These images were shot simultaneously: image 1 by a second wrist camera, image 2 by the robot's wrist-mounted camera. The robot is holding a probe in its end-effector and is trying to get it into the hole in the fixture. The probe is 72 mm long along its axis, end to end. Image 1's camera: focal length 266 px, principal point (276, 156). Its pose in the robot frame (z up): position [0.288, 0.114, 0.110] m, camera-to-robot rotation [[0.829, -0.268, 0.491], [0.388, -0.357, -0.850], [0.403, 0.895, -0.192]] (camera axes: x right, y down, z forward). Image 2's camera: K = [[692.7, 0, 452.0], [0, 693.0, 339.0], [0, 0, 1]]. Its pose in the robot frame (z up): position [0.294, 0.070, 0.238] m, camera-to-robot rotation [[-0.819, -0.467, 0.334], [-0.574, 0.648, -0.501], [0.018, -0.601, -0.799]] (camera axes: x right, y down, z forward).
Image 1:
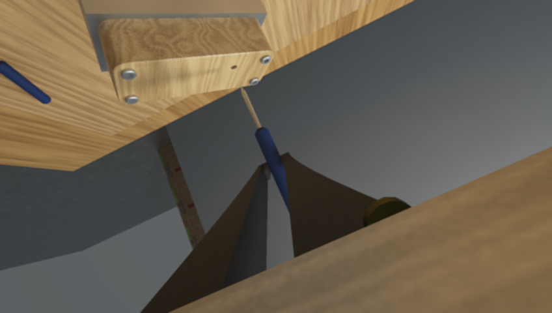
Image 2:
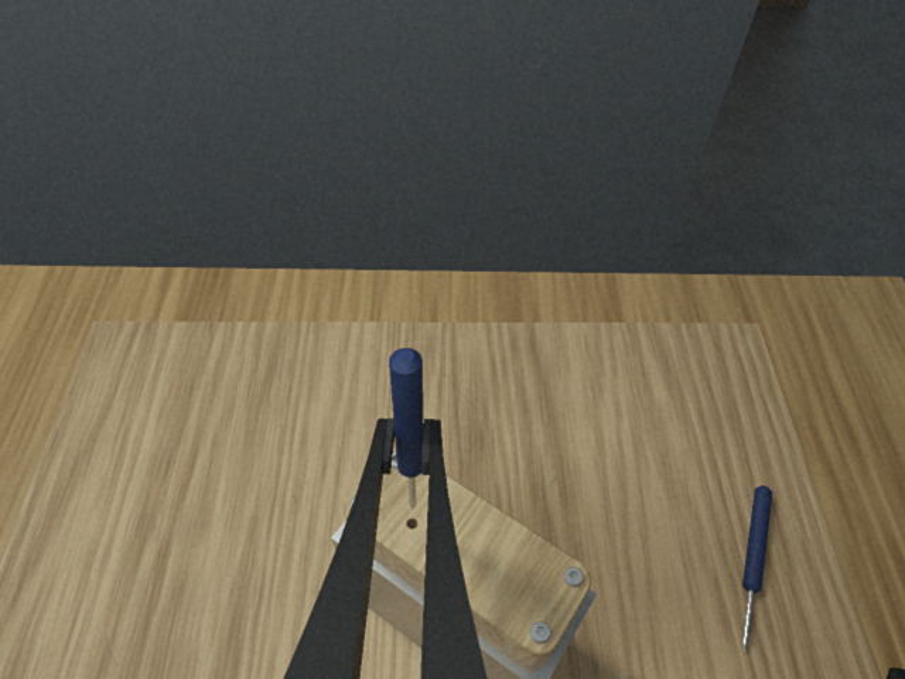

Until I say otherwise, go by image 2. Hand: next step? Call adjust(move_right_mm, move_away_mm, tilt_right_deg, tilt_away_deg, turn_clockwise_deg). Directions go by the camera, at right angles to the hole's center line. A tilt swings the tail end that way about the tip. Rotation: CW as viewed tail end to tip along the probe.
adjust(-0.5, 0.2, 0, -3, 0)

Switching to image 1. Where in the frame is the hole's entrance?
(233, 67)

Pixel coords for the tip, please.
(241, 86)

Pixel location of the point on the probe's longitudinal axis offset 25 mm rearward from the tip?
(261, 131)

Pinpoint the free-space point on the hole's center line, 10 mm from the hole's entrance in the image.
(241, 84)

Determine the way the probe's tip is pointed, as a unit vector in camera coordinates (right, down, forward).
[-0.41, -0.90, 0.14]

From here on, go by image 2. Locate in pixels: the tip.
(413, 509)

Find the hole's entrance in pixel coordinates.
(412, 523)

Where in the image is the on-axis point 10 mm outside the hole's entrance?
(411, 510)

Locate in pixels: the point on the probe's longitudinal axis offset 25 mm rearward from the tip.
(410, 466)

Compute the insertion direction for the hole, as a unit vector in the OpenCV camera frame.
[-0.02, 0.60, 0.80]

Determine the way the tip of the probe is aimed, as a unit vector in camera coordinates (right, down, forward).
[-0.02, 0.64, 0.77]

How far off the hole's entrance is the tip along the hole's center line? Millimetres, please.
11 mm

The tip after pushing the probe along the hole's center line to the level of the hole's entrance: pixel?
(414, 523)

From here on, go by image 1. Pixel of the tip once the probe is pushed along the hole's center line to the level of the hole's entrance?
(232, 68)

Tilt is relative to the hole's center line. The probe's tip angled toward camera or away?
toward
